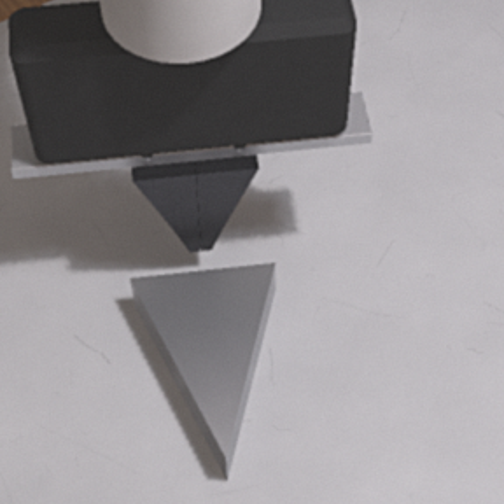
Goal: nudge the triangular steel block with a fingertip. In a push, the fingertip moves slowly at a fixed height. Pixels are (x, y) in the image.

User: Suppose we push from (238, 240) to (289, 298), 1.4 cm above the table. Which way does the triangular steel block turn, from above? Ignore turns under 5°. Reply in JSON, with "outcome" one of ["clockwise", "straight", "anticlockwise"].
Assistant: {"outcome": "clockwise"}
